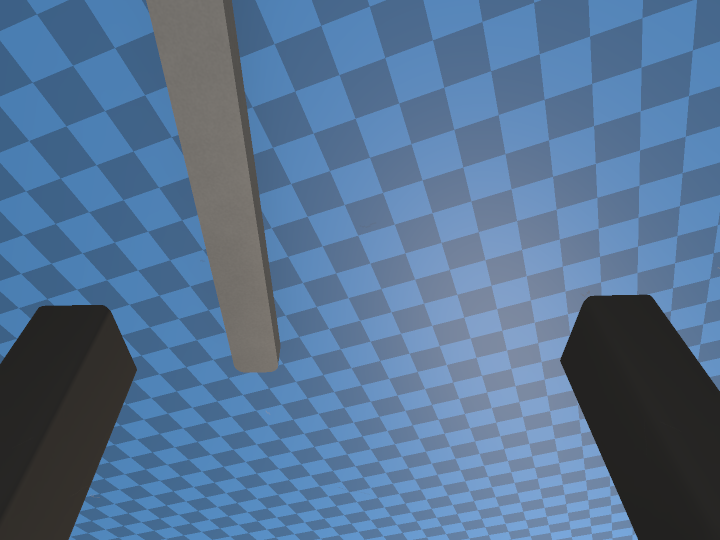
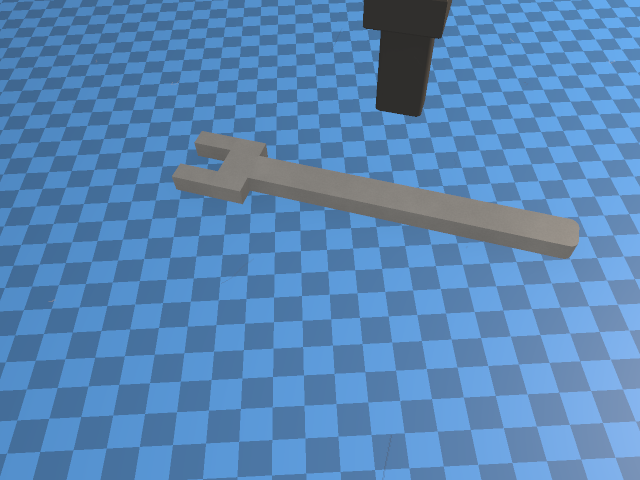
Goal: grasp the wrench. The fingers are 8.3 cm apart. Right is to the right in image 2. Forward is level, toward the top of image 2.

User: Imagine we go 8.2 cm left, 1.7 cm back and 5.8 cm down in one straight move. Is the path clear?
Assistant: Yes
